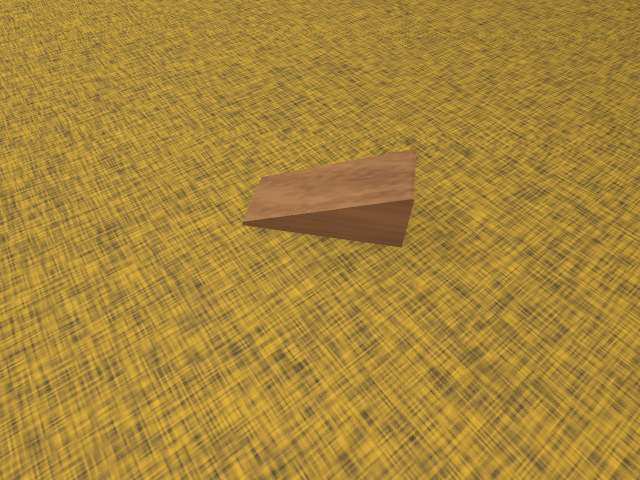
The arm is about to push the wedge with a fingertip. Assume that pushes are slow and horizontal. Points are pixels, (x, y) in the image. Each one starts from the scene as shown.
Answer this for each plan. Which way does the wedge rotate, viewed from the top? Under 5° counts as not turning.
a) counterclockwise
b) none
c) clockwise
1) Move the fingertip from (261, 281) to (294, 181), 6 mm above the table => c
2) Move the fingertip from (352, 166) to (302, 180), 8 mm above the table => a
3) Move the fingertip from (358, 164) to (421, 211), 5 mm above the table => c
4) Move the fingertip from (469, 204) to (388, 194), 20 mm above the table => b
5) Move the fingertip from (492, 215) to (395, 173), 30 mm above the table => a
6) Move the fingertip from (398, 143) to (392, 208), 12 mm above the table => c
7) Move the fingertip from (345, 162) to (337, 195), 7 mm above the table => a
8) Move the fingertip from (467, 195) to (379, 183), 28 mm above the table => b
